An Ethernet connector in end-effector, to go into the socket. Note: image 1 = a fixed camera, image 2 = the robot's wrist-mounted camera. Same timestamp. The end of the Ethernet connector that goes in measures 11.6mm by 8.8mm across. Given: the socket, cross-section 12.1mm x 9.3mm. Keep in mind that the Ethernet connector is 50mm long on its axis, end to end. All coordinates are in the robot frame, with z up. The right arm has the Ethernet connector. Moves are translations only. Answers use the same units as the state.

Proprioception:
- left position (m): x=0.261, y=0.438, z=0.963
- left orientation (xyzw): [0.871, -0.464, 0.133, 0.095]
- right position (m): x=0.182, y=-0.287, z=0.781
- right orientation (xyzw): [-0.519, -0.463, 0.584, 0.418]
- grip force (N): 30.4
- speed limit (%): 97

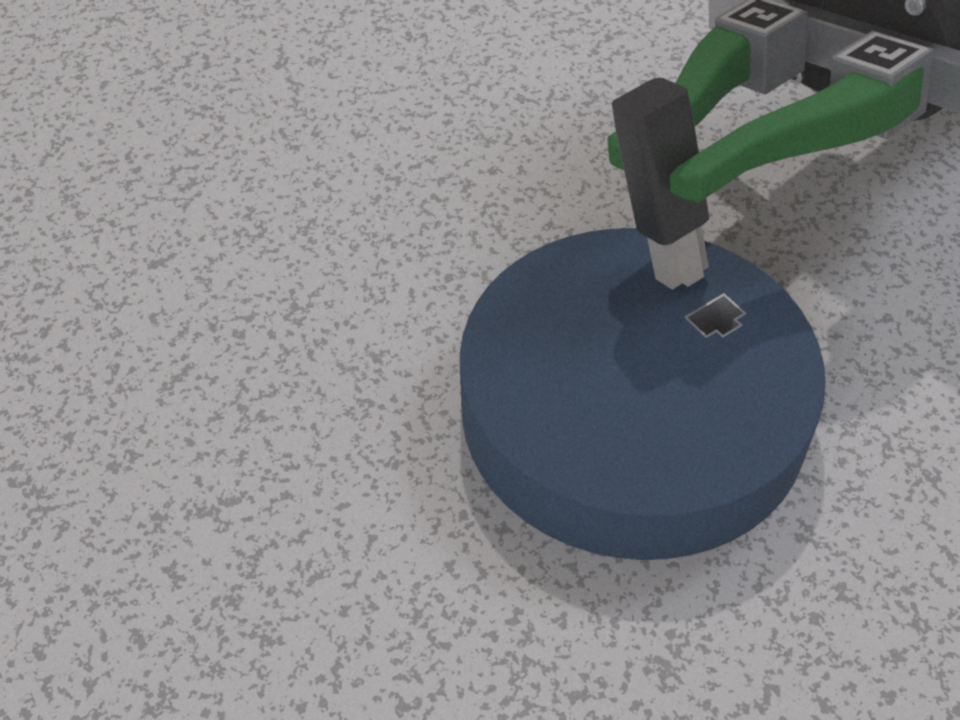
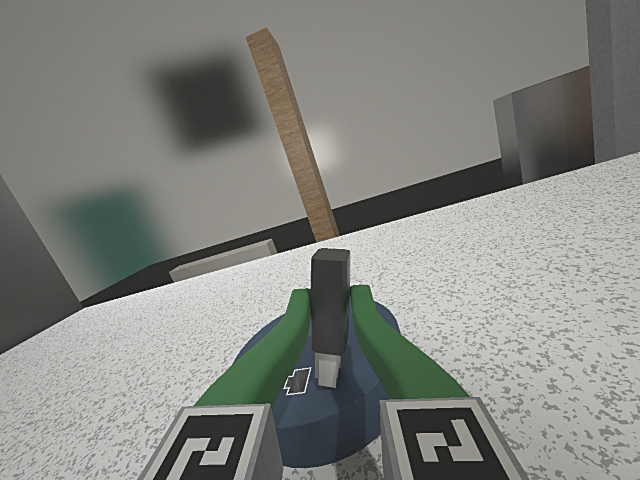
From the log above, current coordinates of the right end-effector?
x=0.182, y=-0.287, z=0.781
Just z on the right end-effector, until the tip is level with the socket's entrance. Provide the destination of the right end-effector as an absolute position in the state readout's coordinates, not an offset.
x=0.182, y=-0.287, z=0.779
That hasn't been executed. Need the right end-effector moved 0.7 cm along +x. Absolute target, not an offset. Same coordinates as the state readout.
x=0.189, y=-0.287, z=0.781
